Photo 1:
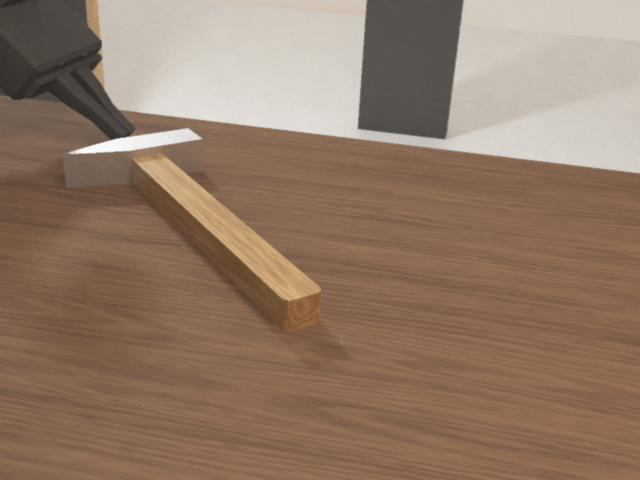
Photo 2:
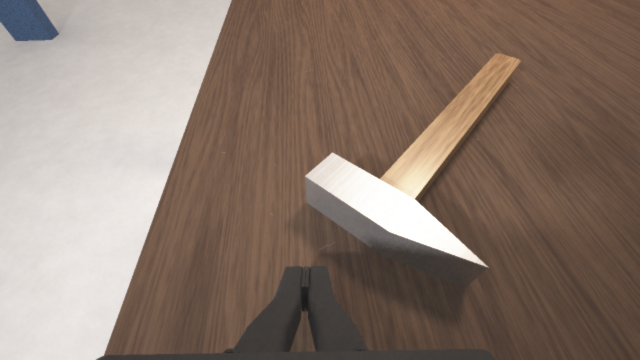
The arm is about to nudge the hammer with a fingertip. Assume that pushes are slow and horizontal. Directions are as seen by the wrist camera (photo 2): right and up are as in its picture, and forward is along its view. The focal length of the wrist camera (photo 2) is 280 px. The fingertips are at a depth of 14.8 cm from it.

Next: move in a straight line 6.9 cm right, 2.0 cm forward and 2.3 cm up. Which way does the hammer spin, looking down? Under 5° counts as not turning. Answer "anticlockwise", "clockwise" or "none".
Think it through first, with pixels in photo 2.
The push goes from (306, 277) to (422, 227).
In photo 2, it goes mostly right.
The center of mass is at (387, 196).
The push's line passes below the center of mass.
Pushing right, below the center of mass, turns it counterclockwise.
Answer: anticlockwise
